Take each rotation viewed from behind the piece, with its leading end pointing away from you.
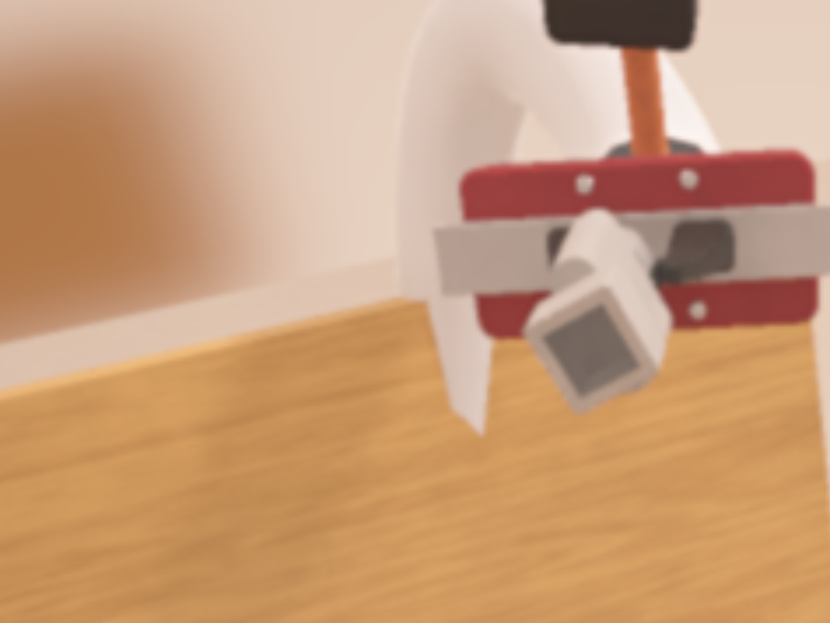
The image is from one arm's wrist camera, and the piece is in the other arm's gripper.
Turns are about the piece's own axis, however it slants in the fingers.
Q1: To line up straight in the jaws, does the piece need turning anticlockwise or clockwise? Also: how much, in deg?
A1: 26° anticlockwise
